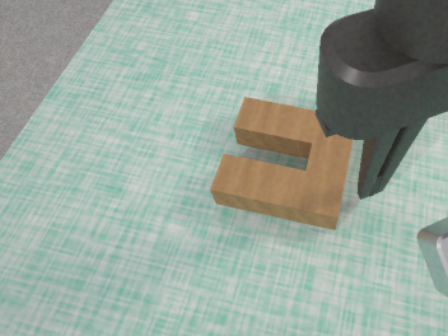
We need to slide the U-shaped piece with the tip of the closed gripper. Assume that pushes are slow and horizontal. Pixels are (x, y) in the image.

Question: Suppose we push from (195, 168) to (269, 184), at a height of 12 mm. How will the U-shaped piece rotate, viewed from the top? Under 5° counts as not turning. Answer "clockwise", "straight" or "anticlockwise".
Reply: anticlockwise
